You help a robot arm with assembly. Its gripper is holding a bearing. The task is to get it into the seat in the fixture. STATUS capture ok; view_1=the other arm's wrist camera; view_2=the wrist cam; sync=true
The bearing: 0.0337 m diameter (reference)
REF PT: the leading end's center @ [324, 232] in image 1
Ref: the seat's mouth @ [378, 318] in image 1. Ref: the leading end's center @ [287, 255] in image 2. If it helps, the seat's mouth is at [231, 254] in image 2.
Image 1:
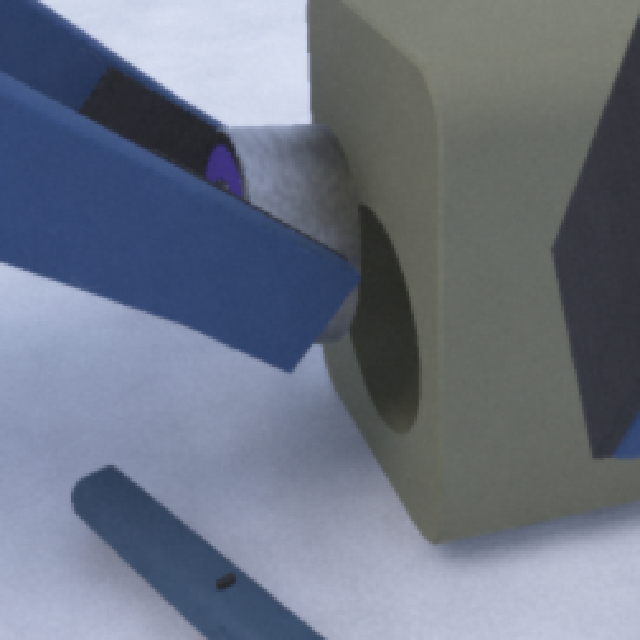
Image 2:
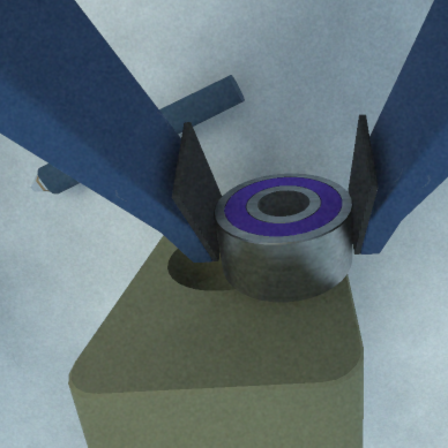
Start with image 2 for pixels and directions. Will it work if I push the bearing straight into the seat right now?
Not yet. Swing the bearing's back end 7° farther from the camera, pivoting on its leading end. Shift the bearing 15.0 mm left and 9.1 mm farther from the camera. Then slide it straight in.
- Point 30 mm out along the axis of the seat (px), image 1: [176, 355]
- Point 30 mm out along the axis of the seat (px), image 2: [218, 151]
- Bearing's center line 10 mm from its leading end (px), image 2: [285, 222]
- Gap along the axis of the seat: 2.8 mm
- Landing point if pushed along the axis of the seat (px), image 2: [288, 264]
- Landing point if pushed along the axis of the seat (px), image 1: [341, 229]
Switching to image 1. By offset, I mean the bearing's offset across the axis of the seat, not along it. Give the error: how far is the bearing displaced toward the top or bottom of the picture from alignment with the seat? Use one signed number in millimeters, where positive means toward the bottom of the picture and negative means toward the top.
-14.0 mm
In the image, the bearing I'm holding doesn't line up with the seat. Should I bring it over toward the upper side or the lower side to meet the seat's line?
lower
